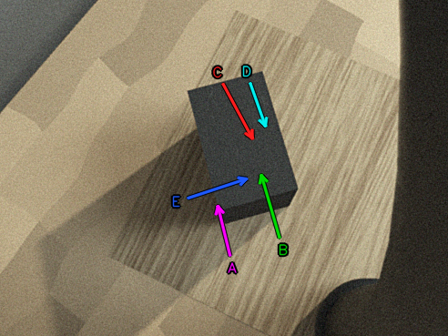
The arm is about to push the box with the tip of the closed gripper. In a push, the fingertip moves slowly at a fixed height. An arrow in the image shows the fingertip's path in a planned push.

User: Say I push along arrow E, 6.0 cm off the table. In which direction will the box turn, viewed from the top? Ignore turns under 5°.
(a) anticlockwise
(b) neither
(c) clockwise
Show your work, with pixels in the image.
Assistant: The push goes from (188, 198) to (246, 178).
In the image, it goes mostly right.
The center of mass is at (242, 153). Projected to the push's height, it's at (242, 147).
The push's line passes below the center of mass.
Pushing right, below the center of mass, turns it counterclockwise.
Answer: a
